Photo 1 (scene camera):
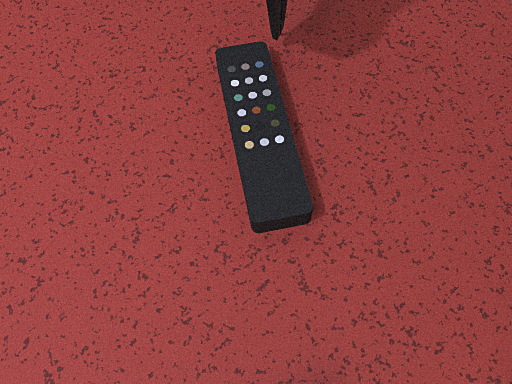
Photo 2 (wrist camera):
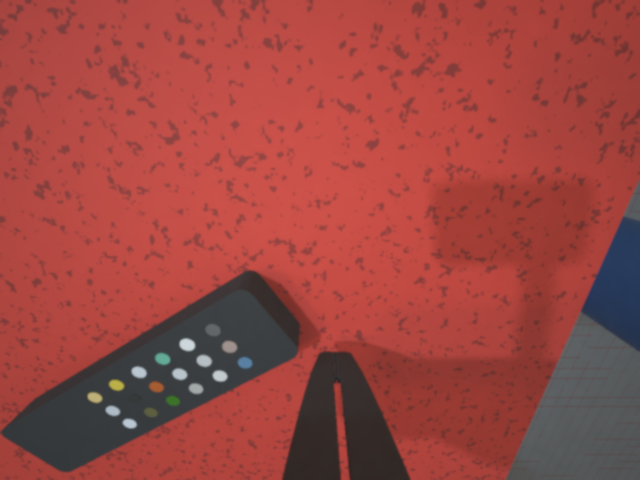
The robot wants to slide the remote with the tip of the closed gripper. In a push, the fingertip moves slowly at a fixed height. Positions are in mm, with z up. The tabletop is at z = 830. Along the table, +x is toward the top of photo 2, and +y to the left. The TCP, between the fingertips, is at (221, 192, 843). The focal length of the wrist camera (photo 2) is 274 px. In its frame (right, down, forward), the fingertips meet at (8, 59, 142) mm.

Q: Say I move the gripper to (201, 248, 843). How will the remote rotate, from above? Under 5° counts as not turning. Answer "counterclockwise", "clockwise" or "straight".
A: straight

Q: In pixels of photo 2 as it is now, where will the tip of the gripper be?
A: (230, 383)

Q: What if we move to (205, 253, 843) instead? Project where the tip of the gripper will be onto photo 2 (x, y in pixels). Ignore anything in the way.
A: (220, 377)

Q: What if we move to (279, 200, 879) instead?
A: (319, 298)
